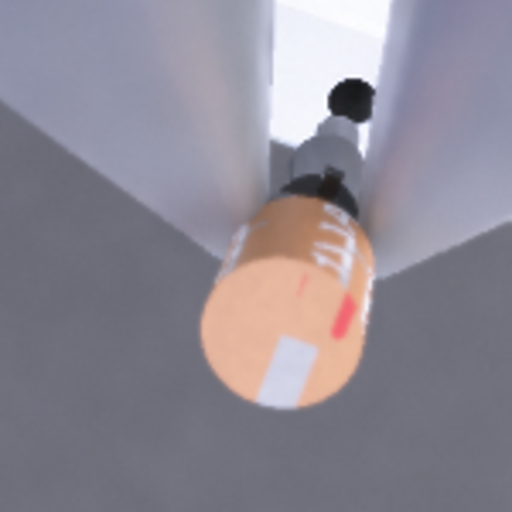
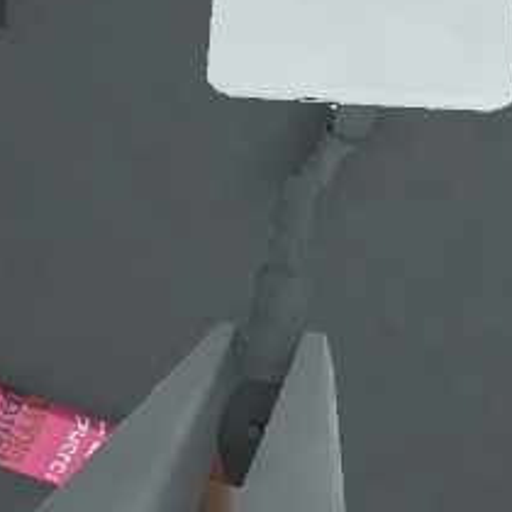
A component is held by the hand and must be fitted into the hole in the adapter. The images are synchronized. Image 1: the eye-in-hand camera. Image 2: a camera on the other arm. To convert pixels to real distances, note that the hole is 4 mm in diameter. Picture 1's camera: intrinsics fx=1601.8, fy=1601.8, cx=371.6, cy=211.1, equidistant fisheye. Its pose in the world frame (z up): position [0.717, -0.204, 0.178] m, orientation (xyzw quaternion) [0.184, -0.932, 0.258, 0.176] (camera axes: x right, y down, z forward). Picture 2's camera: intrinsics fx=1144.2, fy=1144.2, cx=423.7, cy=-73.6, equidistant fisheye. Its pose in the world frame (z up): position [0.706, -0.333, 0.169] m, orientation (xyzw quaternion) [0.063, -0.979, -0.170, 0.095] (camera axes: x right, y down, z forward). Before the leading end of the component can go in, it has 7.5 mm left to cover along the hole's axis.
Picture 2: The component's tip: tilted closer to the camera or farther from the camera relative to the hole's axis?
farther

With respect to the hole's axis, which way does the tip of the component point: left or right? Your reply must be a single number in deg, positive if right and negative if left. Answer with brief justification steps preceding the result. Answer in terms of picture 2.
Tip at (299, 178)
20 mm back along its center line: (262, 390)
If it were straight, that would be at (288, 389)
The difference has a component of 25.5 px left
At about 10.92 px/mm, that's 25.5 / 10.92 = 2.3 mm
Its back end leans asin(2.3 / 20) = 7° that way, so its tip points right
Answer: 7
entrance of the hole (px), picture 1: (353, 102)
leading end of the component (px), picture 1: (337, 136)
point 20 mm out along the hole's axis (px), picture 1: (350, 218)
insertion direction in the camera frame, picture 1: [0.00, -0.47, 0.88]
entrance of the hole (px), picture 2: (316, 99)
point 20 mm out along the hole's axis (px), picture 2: (305, 312)
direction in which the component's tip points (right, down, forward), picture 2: [0.15, -0.93, 0.34]
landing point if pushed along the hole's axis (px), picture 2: (303, 98)
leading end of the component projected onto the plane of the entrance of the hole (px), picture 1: (339, 97)
